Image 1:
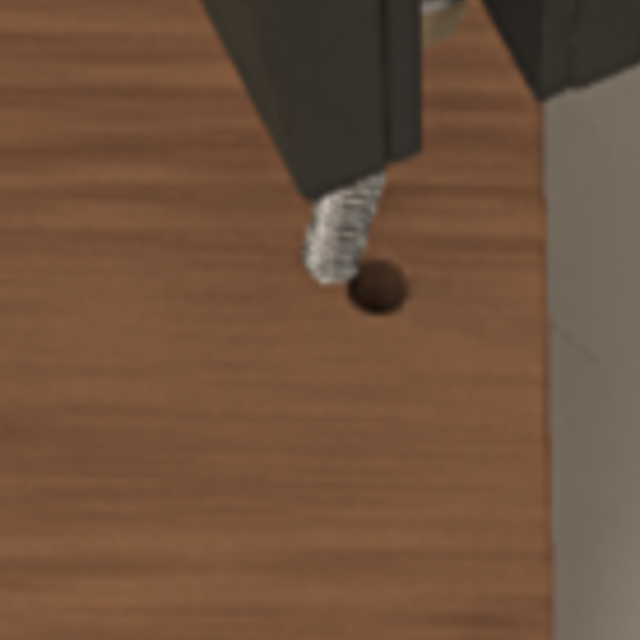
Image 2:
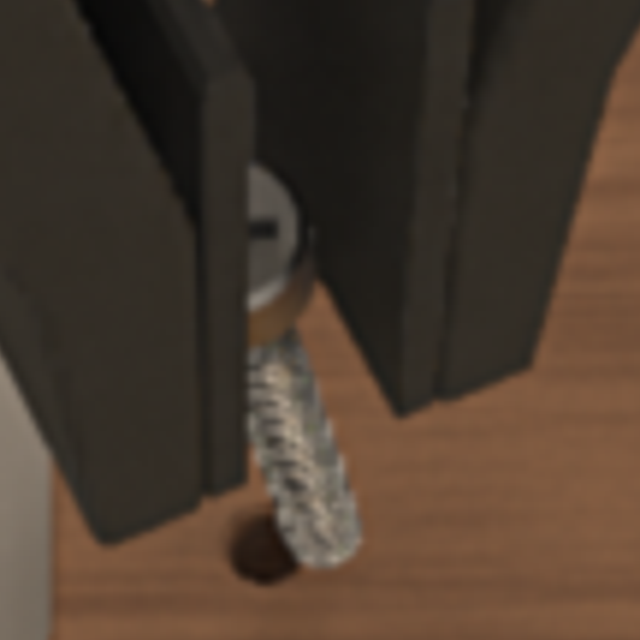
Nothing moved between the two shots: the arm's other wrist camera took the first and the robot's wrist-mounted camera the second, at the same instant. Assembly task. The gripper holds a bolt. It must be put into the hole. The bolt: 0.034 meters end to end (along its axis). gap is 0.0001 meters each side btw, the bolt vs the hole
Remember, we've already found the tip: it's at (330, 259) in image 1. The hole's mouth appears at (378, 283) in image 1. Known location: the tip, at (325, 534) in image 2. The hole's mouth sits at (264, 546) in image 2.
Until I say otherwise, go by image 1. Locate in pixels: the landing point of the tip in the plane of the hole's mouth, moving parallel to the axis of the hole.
(329, 275)

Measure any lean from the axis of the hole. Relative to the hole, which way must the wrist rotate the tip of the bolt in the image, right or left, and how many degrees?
Right, 6 degrees

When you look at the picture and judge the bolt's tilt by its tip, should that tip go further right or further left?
The tip should go further right.

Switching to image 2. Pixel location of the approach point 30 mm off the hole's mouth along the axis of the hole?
(235, 253)

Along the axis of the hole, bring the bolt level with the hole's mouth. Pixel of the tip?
(326, 554)

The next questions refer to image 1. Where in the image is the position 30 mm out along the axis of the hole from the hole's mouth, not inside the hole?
(400, 44)

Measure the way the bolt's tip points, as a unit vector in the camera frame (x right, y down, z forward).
[-0.17, 0.40, 0.90]

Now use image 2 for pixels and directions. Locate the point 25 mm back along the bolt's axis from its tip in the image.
(251, 322)
